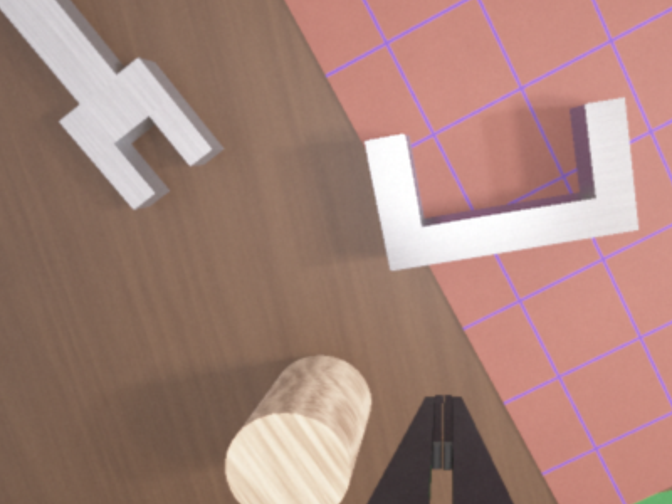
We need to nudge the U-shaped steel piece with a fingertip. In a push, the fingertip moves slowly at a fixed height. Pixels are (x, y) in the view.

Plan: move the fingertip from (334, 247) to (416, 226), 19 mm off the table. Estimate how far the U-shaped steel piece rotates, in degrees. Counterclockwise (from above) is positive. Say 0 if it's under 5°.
0

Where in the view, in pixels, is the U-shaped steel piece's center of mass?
(503, 201)

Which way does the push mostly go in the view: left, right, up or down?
right
